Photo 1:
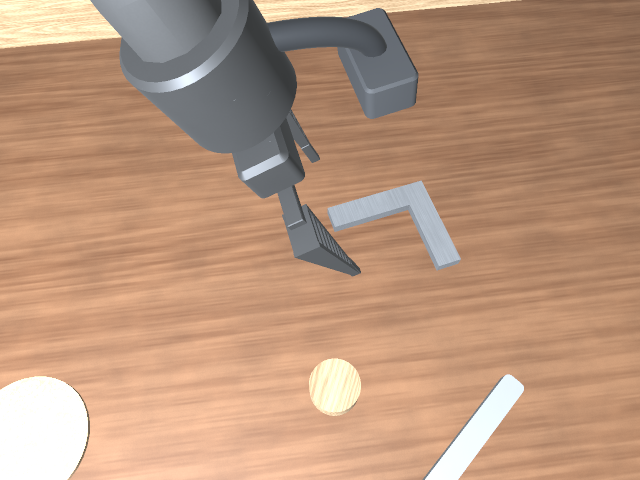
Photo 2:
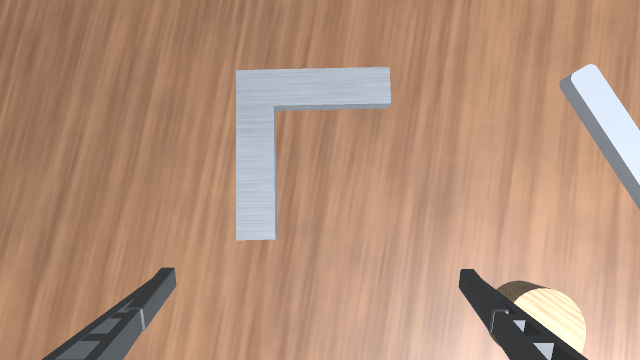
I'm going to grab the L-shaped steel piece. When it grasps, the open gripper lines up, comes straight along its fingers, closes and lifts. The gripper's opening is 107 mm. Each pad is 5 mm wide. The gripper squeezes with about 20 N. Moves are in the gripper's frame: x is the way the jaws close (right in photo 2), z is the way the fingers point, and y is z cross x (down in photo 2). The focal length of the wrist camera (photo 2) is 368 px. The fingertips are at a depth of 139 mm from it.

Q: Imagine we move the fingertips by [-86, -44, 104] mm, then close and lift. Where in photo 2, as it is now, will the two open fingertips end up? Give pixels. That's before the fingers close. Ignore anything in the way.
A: [93, 127] and [266, 129]

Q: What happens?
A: A finger hits the L-shaped steel piece on the way in.

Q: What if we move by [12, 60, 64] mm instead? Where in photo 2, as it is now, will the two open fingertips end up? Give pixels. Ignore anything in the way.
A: [247, 314] and [429, 315]

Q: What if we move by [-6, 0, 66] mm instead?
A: [210, 216] and [404, 217]
